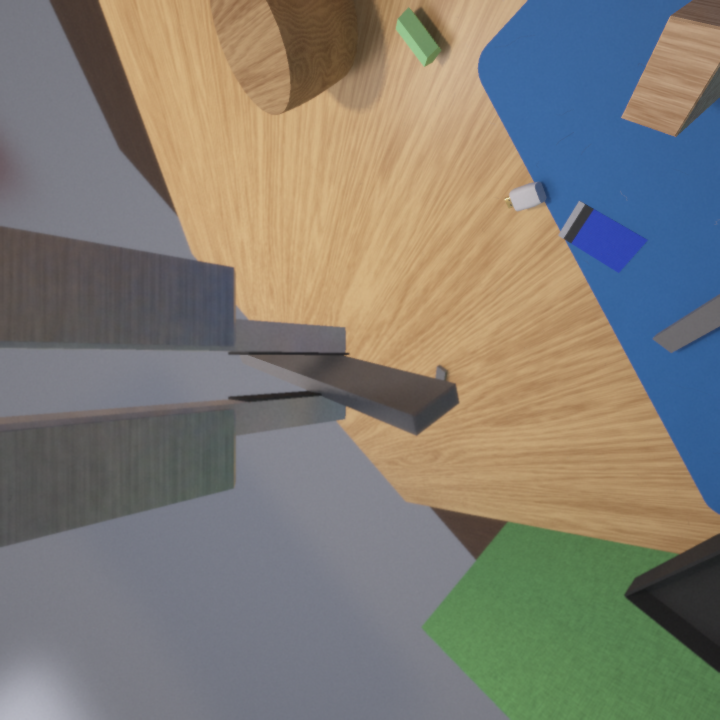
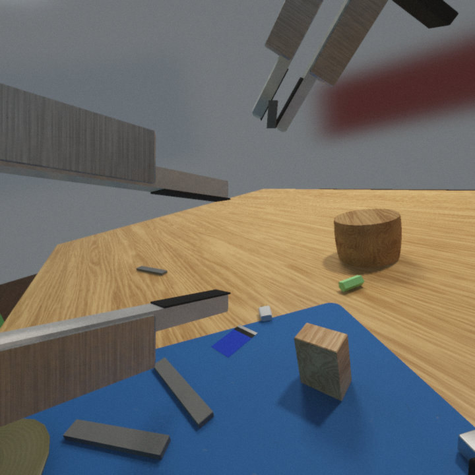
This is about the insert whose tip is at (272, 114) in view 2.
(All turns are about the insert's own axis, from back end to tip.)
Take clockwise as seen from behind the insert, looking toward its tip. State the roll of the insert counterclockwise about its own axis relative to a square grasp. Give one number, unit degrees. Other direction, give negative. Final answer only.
-25

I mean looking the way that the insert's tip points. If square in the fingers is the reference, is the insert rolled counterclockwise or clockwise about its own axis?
Clockwise

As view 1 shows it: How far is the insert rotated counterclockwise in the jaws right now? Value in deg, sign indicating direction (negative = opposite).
+25

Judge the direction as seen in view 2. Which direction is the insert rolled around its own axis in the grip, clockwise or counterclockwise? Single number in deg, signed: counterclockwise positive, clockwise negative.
+25
